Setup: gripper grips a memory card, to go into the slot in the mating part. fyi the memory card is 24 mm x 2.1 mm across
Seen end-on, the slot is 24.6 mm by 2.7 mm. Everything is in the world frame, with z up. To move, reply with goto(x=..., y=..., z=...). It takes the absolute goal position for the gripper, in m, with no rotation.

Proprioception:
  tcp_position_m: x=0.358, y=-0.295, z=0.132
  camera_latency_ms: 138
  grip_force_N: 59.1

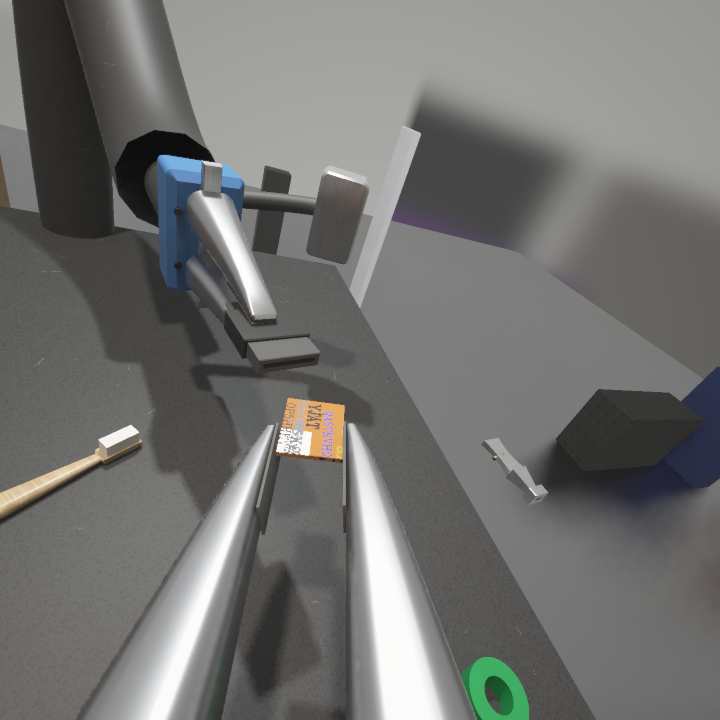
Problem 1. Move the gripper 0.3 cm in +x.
goto(x=0.361, y=-0.295, z=0.132)
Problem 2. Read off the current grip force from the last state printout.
59.1 N
